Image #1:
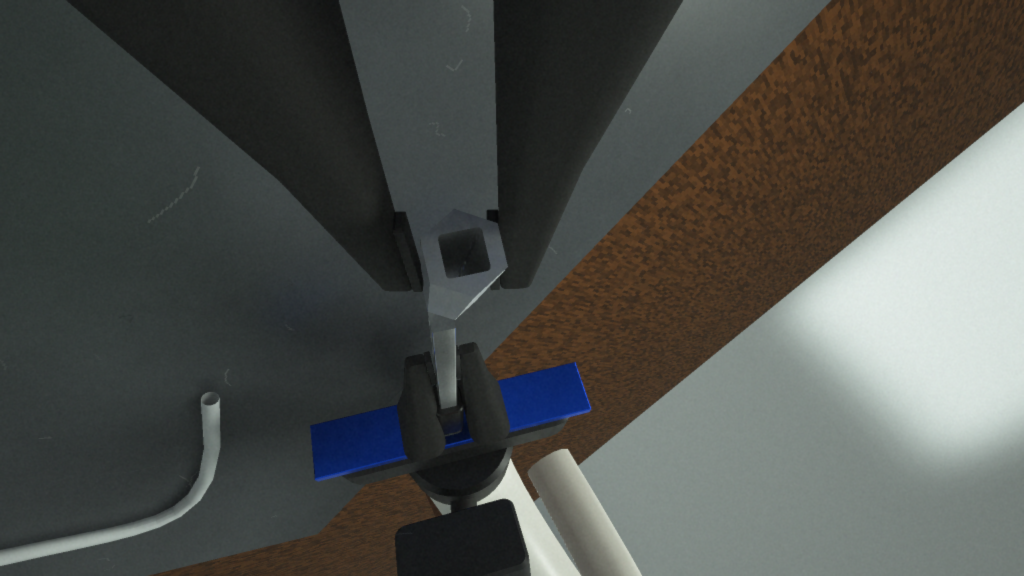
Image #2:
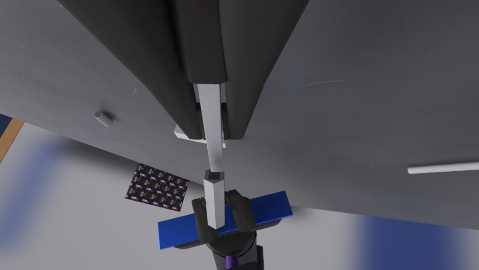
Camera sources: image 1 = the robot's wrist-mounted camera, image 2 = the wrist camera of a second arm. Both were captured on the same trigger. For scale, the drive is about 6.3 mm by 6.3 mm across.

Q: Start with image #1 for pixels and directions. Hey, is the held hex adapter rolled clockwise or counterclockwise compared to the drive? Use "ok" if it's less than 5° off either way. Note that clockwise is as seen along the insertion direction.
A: ok
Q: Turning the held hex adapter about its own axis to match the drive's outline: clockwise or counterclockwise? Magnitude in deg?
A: Clockwise, 1°
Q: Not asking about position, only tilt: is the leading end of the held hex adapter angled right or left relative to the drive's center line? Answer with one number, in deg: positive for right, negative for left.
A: -3
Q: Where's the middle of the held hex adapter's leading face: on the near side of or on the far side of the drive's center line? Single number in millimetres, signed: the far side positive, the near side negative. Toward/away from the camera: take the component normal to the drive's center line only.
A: +0.4
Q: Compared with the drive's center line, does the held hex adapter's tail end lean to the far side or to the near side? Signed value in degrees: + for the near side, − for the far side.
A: +22
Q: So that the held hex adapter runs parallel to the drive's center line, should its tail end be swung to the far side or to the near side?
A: Far side
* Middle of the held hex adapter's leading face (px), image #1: (448, 292)
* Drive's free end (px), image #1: (441, 320)
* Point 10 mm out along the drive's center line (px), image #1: (440, 302)
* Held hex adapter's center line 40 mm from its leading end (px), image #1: (460, 263)
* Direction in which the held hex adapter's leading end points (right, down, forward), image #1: [-0.16, 0.12, 0.98]
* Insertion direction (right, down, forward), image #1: [-0.08, 0.48, 0.88]
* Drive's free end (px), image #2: (217, 166)
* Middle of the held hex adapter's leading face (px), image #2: (214, 175)
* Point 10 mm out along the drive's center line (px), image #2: (217, 172)
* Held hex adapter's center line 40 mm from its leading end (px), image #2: (216, 213)
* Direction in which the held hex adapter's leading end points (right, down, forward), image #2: [0.02, -0.77, -0.64]
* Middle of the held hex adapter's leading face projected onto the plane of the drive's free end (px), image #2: (213, 166)
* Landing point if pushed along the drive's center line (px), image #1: (449, 318)
